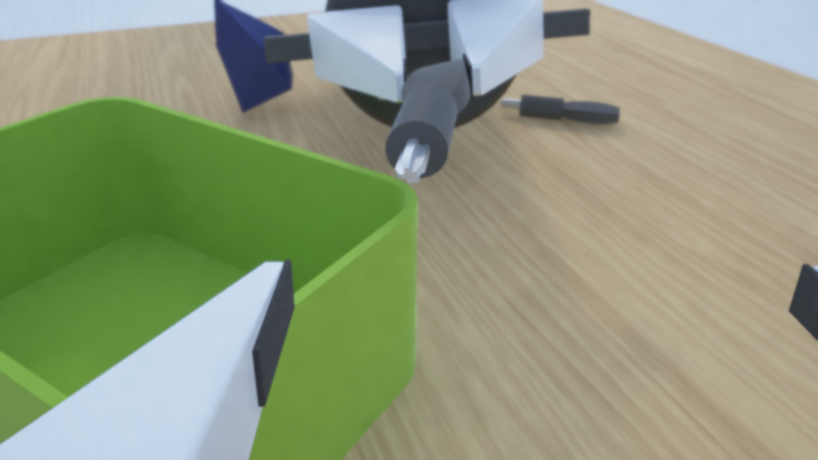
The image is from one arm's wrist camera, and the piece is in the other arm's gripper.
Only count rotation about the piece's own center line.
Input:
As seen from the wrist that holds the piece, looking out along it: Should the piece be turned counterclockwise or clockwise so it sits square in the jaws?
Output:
counterclockwise
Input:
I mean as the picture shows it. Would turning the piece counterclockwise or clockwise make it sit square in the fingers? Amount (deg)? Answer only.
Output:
clockwise, 11 degrees
